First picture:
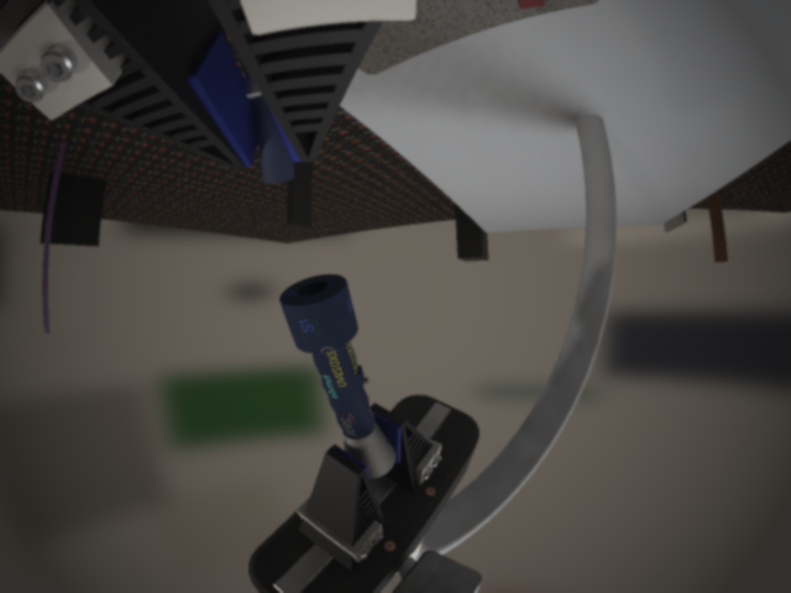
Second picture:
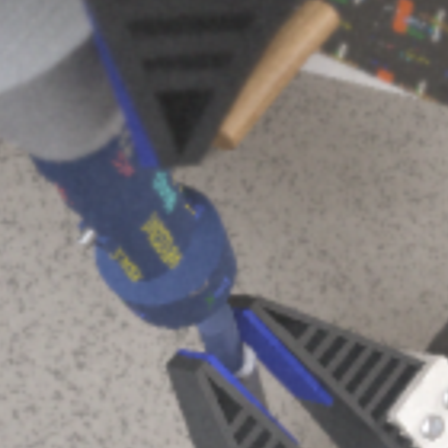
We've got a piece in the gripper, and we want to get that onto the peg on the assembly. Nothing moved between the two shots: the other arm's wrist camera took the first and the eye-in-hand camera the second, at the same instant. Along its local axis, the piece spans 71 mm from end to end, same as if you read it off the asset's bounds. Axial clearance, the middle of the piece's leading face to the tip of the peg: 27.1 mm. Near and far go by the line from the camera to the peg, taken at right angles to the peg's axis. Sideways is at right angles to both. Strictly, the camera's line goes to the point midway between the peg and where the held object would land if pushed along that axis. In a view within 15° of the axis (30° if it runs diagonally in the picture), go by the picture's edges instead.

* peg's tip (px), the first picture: (278, 179)
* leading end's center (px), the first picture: (312, 288)
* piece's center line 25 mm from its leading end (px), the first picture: (337, 366)
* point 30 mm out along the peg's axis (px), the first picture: (296, 292)
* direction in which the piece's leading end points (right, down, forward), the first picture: [-0.16, -0.88, -0.44]
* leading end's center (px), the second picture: (177, 272)
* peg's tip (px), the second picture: (213, 316)
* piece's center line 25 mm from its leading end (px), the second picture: (137, 210)
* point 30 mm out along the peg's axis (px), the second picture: (183, 228)
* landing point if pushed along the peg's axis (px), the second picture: (206, 347)
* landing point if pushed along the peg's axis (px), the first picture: (298, 180)
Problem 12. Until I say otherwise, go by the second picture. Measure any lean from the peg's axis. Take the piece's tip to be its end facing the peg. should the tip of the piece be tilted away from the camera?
no
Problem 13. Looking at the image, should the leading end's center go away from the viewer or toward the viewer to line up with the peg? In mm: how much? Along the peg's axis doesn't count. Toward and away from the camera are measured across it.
5 mm away
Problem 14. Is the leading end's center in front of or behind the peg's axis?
in front
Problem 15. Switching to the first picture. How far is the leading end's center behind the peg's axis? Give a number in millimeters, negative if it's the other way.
-4
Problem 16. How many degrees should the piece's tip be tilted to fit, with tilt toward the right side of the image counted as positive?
6°
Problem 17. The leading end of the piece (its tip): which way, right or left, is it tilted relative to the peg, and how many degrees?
Left, 6°
